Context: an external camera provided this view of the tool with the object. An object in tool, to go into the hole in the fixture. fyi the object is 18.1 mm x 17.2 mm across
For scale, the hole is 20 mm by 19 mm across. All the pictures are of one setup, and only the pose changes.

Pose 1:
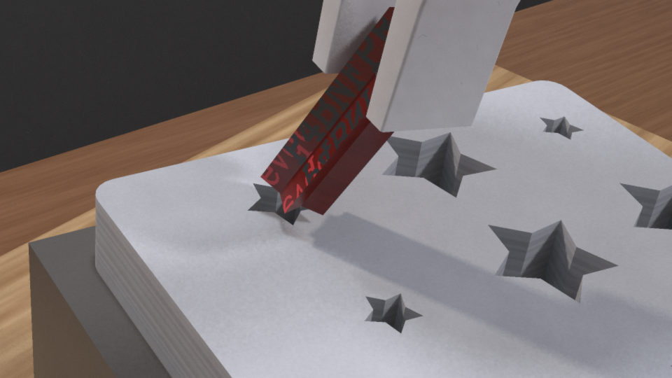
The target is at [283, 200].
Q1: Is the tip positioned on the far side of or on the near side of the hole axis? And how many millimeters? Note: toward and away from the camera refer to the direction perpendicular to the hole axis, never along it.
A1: near side, 5 mm
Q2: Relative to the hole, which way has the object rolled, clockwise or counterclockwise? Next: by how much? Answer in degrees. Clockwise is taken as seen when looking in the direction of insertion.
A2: clockwise, 27 degrees

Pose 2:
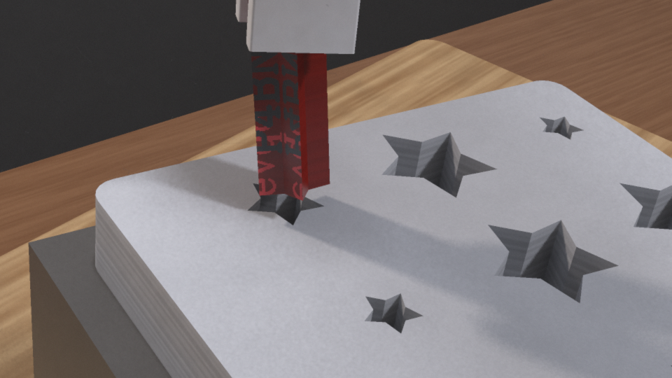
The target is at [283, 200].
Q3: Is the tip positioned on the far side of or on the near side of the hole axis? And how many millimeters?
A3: near side, 1 mm
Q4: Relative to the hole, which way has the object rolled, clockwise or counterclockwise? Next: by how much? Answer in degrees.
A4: counterclockwise, 3 degrees

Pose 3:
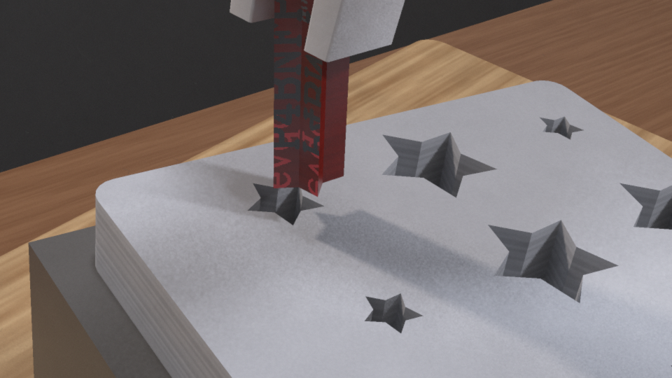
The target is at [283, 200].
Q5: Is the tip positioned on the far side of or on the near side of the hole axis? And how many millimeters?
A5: near side, 2 mm
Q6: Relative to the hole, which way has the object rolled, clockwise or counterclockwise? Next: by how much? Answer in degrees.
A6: counterclockwise, 4 degrees

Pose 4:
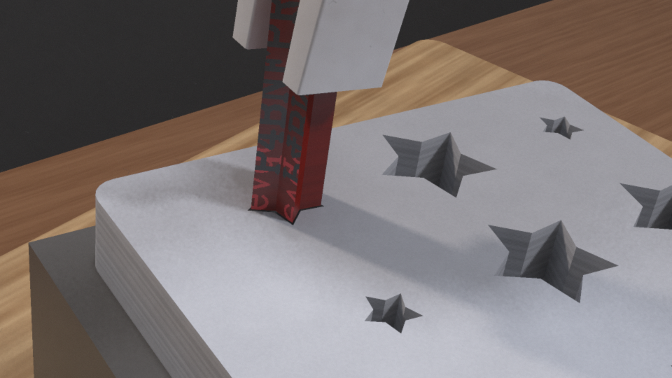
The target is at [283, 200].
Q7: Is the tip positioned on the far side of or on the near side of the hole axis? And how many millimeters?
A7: 0 mm
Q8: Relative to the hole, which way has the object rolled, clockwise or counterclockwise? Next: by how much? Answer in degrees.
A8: 0 degrees

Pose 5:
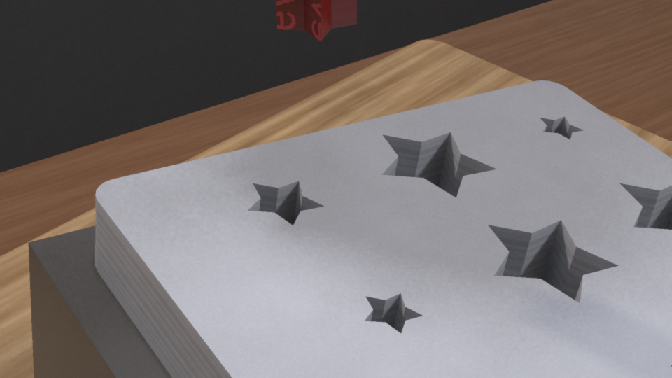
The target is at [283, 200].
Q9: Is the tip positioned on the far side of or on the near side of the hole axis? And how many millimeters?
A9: far side, 2 mm
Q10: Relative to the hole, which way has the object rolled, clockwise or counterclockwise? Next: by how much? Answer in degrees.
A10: clockwise, 8 degrees

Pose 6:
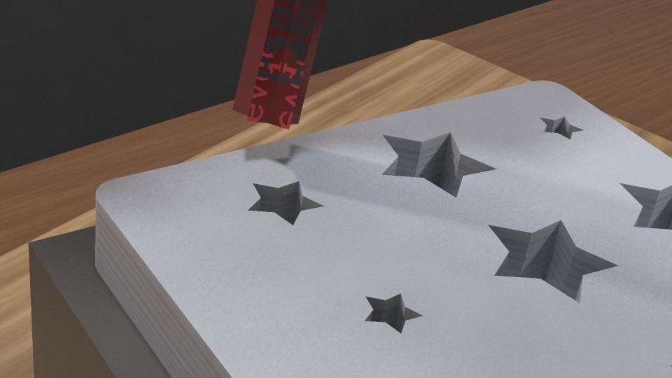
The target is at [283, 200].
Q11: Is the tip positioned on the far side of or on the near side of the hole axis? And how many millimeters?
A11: far side, 23 mm
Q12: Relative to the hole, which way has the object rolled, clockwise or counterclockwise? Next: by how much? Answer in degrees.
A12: counterclockwise, 24 degrees

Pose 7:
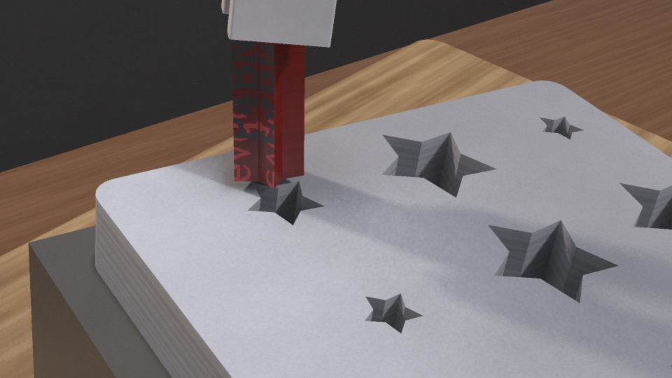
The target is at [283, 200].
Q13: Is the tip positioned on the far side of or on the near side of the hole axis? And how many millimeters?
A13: far side, 9 mm
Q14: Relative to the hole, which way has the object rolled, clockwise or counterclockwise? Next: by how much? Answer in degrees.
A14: clockwise, 2 degrees
